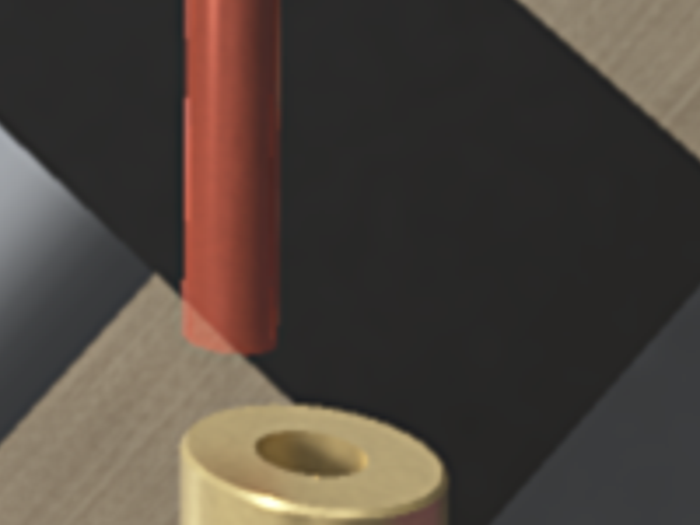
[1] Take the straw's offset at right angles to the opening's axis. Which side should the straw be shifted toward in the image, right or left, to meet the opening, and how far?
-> Right, 5.9 mm
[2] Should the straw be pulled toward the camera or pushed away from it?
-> pulled
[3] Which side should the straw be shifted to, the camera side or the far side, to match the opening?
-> The camera side, 7.2 mm.
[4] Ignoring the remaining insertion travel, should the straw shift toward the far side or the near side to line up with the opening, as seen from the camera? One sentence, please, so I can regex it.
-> It should shift toward the near side.
